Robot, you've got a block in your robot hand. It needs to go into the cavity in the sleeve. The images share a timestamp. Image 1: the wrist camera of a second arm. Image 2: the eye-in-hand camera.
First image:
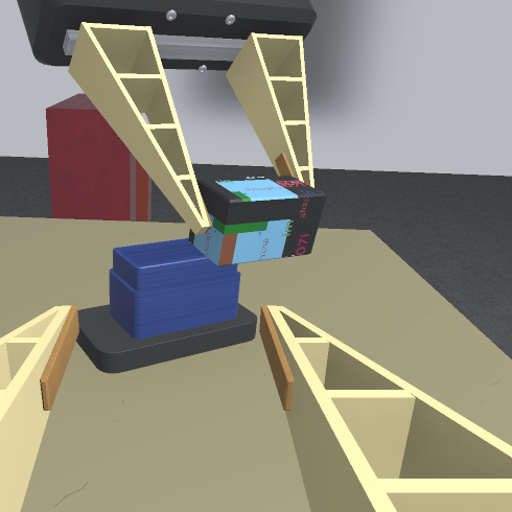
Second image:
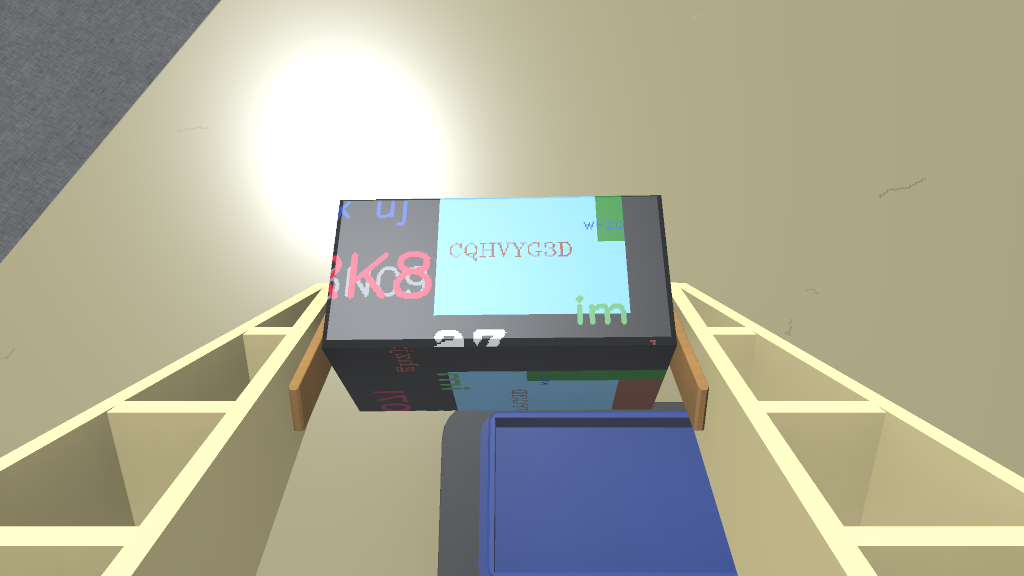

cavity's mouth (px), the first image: [176, 250]
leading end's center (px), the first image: [249, 248]
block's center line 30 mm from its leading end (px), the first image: [262, 189]
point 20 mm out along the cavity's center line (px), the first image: [177, 211]
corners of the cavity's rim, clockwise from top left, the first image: [114, 248], [207, 236], [237, 252], [138, 267]
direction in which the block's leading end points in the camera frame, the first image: [-0.12, 0.85, 0.51]
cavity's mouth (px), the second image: [640, 492]
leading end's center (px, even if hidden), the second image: [505, 344]
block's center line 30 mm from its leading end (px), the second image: [499, 269]
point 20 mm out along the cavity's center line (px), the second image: [658, 479]
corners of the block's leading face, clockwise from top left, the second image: [377, 288], [635, 285], [645, 406], [366, 408]
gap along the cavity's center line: 6 mm
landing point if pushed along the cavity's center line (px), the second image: [505, 353]
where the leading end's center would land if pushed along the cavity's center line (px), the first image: [248, 260]
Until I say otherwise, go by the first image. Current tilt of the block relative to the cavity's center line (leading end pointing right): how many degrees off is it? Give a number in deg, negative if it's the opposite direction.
-5
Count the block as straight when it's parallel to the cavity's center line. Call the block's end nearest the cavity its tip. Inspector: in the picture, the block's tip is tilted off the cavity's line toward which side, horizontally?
Left
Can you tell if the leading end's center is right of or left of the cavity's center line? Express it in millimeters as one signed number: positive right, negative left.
+37
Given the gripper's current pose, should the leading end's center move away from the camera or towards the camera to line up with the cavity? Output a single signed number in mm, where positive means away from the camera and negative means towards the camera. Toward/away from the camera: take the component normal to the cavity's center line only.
+9
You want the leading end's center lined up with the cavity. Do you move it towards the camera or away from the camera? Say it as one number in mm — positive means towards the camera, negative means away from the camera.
-9
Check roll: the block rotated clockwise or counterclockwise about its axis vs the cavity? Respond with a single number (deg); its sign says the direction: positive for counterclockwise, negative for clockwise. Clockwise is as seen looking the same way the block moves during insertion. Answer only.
0
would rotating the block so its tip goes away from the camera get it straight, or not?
no
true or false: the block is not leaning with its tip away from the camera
false
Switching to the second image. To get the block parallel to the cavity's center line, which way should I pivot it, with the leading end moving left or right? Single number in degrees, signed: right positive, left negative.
-2
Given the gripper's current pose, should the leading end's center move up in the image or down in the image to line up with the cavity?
down
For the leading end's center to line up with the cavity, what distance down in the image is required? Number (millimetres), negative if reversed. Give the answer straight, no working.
+27
